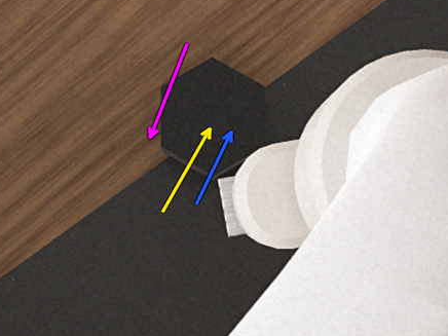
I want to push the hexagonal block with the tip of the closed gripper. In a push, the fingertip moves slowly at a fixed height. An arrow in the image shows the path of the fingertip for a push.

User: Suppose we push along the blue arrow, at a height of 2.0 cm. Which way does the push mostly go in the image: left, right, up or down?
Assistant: up

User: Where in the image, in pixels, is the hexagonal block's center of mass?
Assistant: (212, 120)

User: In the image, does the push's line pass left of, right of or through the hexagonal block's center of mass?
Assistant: Right of it

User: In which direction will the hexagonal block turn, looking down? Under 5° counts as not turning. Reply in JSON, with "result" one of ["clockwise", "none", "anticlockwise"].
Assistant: {"result": "anticlockwise"}
